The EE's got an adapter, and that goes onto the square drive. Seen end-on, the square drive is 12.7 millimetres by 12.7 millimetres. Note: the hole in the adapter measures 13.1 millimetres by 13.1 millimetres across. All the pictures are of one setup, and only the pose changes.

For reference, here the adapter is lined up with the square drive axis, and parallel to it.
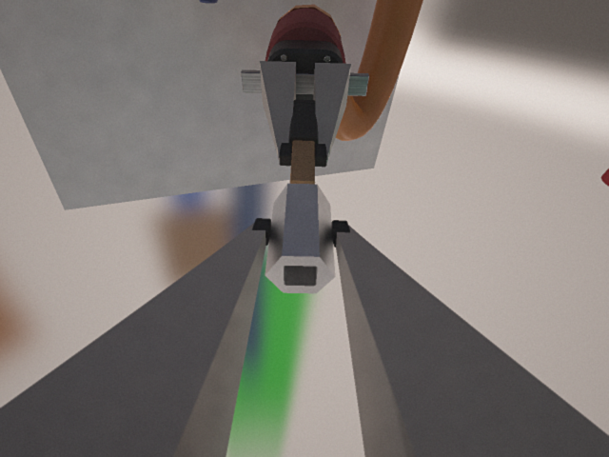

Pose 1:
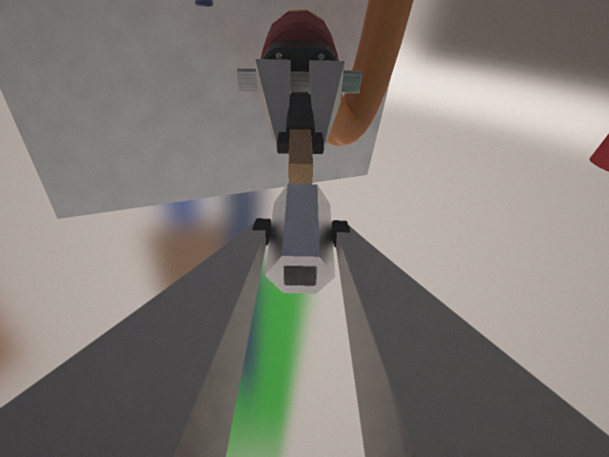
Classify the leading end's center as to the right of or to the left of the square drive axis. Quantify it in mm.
0.5 mm right

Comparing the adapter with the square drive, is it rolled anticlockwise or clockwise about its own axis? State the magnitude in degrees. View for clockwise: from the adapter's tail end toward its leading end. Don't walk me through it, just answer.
0.0 degrees

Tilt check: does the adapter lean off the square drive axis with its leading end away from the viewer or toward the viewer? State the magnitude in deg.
2.2 degrees toward

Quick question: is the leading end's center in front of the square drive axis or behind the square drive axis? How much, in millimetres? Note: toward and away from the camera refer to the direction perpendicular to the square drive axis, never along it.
5.0 mm behind
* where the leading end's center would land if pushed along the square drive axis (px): [301, 182]

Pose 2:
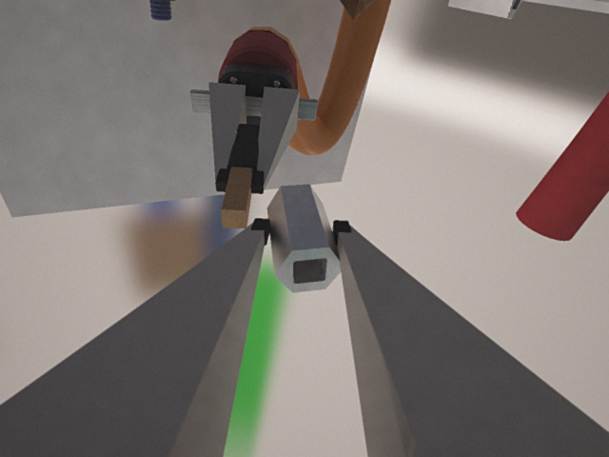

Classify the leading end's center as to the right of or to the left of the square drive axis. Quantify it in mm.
29.7 mm right

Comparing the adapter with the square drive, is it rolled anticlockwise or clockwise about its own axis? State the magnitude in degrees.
3.9 degrees anticlockwise

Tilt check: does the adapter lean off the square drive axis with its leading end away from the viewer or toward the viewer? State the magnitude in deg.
4.7 degrees away

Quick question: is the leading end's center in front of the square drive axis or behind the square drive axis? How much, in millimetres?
14.8 mm in front
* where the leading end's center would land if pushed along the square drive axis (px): [295, 203]

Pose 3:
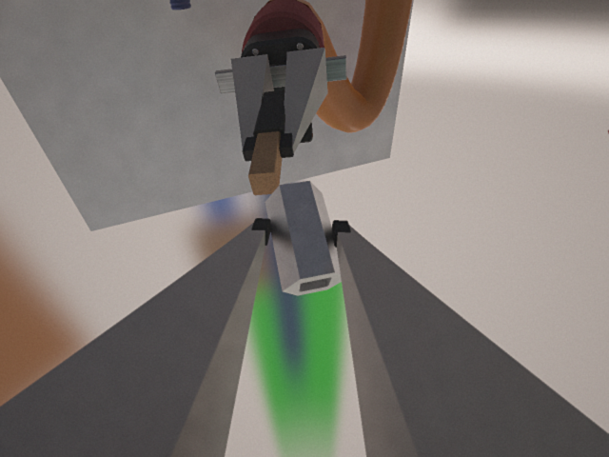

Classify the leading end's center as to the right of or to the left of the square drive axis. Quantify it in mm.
15.0 mm right

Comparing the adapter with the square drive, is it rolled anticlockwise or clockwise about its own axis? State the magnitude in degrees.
7.9 degrees clockwise

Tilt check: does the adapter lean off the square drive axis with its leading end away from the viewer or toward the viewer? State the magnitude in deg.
17.0 degrees toward

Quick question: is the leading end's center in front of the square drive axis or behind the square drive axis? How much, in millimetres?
1.2 mm behind
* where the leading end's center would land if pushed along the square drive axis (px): [294, 189]

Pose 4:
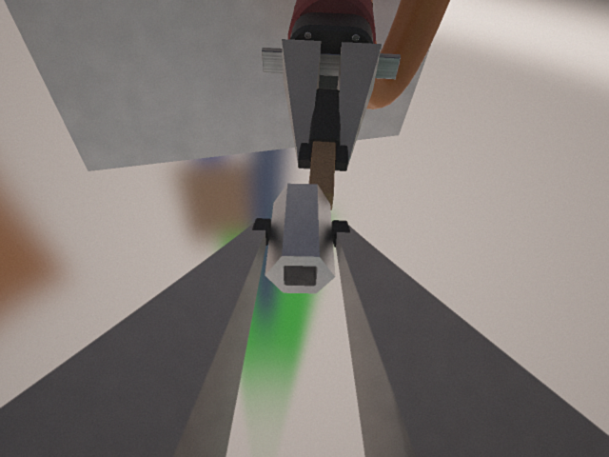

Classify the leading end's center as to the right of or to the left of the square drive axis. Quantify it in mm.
8.9 mm left

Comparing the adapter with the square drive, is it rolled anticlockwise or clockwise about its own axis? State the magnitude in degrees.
0.3 degrees clockwise

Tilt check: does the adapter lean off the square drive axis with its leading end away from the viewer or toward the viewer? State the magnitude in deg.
7.9 degrees away

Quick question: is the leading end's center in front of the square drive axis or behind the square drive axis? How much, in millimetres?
0.5 mm in front
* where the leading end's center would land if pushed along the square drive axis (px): [302, 199]

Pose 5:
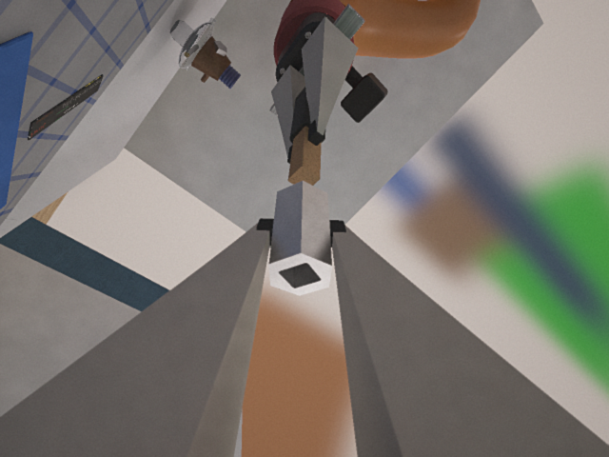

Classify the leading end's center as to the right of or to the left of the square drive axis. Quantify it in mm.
0.1 mm right

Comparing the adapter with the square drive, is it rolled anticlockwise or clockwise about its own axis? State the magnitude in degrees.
23.9 degrees clockwise

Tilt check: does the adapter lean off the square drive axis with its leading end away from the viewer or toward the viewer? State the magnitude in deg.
3.1 degrees away

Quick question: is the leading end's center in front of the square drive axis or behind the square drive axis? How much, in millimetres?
0.1 mm behind
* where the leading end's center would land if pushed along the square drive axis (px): [304, 179]

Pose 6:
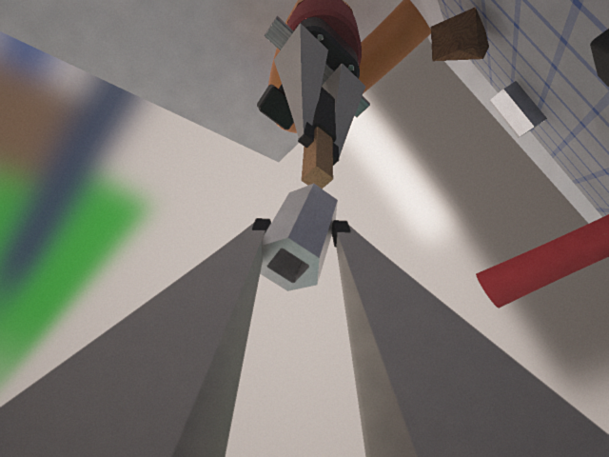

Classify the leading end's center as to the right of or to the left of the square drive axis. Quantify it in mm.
1.9 mm left

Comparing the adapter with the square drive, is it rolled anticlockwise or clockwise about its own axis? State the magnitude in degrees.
9.6 degrees anticlockwise

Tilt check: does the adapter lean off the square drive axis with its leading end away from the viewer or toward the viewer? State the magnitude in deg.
12.1 degrees away

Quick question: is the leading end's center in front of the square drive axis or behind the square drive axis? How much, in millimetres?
2.3 mm behind
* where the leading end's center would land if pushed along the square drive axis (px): [313, 182]

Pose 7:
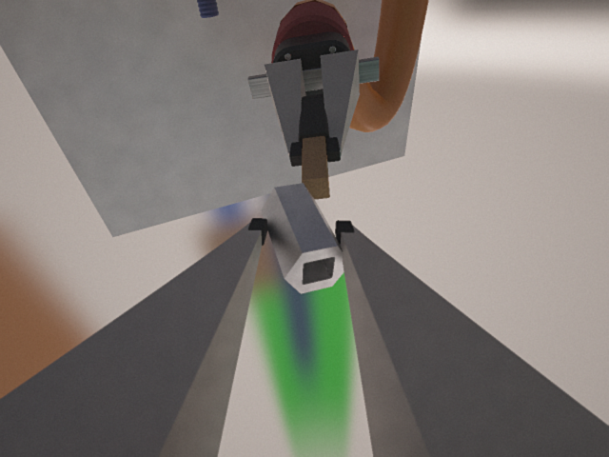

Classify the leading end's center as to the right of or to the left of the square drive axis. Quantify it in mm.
13.2 mm left

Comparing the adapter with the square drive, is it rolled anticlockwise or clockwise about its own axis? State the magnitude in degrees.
10.7 degrees clockwise

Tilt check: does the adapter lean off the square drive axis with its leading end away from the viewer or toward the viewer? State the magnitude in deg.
3.4 degrees away

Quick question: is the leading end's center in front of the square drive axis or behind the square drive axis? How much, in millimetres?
6.9 mm behind
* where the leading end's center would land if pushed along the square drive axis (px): [289, 199]
